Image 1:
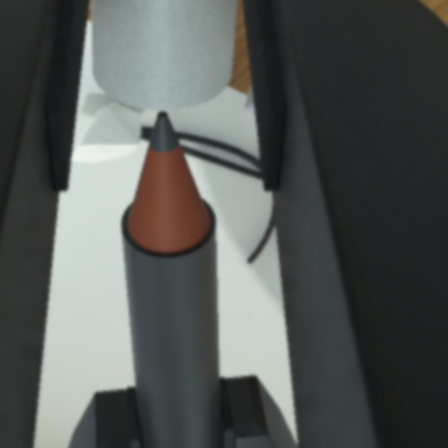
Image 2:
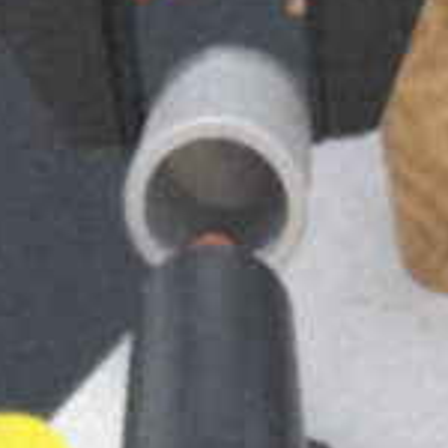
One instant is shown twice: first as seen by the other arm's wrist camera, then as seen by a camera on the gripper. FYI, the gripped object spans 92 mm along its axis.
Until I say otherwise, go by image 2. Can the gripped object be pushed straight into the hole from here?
No. Tilt the gripped object's back end 4° left, pivoting on its leading end. Then slide it straight in.
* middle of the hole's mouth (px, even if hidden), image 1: (161, 69)
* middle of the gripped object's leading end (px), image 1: (162, 114)
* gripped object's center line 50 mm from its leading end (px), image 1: (175, 351)
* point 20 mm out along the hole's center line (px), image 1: (157, 181)
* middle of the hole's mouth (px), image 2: (215, 209)
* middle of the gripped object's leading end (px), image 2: (213, 236)
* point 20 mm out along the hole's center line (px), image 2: (200, 284)
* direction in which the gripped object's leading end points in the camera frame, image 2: [-0.02, -0.55, 0.84]
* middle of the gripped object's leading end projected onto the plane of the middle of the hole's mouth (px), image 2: (218, 209)
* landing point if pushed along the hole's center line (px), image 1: (164, 69)
